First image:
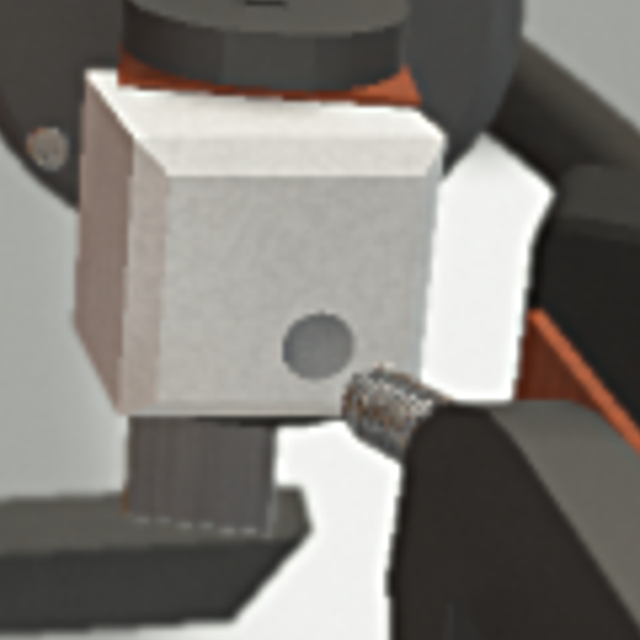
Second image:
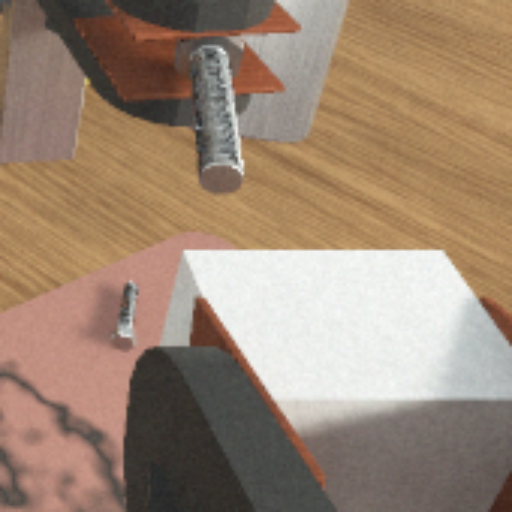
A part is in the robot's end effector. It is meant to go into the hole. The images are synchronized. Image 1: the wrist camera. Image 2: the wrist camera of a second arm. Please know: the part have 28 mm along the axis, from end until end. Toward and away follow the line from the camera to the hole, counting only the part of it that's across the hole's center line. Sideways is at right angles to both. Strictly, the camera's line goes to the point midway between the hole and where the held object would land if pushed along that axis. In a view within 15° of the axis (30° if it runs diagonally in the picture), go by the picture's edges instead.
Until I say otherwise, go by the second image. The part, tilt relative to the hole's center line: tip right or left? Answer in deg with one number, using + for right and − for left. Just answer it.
-13
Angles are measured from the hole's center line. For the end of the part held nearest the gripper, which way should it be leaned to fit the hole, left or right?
left
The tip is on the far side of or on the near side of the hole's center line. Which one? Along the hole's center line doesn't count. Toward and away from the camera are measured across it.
far side
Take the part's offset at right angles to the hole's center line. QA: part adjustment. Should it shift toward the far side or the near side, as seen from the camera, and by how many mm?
Near side, 9 mm
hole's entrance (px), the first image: [318, 347]
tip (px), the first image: [379, 405]
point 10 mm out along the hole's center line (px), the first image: [369, 412]
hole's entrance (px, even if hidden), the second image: [230, 305]
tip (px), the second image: [221, 179]
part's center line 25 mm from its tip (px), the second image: [208, 53]
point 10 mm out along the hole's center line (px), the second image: [197, 230]
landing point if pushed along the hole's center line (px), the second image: [306, 347]
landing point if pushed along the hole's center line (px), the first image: [249, 241]
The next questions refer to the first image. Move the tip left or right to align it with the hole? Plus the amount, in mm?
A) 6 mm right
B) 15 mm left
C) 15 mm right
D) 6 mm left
A
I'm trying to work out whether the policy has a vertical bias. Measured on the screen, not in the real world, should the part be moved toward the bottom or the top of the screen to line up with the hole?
Bottom
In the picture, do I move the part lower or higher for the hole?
Move it lower in the picture.
